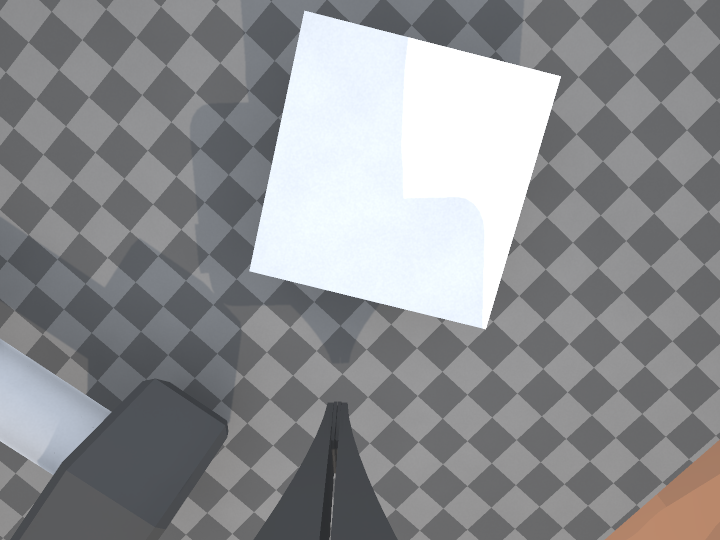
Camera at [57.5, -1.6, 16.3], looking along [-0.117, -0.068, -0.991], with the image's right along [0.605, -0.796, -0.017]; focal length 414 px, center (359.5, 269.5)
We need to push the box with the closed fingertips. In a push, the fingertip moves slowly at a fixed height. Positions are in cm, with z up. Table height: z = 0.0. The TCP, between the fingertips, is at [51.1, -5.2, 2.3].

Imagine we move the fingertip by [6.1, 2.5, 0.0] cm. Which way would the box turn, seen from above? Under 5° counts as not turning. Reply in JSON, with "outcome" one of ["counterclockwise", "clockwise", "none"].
{"outcome": "none"}
